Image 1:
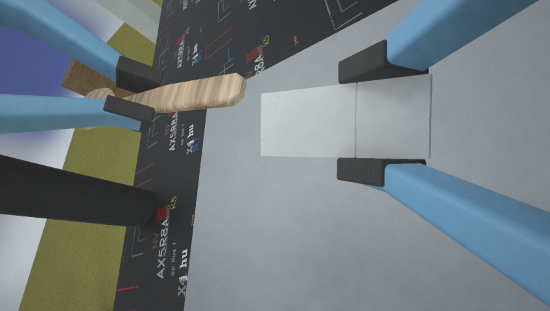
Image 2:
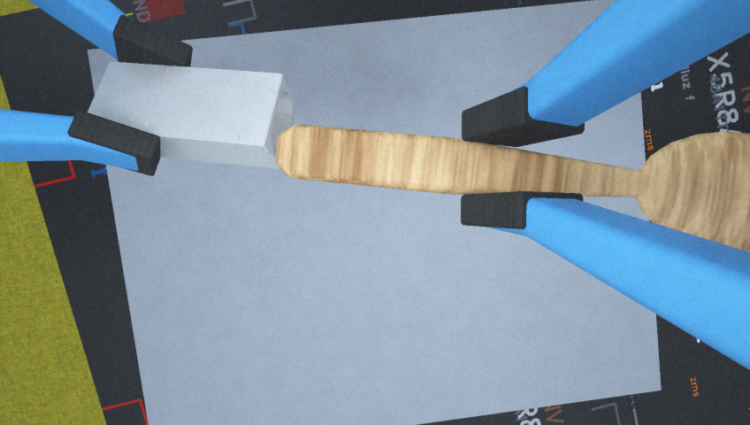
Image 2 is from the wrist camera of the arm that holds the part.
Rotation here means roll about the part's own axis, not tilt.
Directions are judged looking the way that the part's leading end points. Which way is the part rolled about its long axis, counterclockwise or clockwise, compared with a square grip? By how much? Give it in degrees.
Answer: 0 degrees

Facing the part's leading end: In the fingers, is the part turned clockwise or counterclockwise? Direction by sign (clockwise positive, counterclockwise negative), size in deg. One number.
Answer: 0
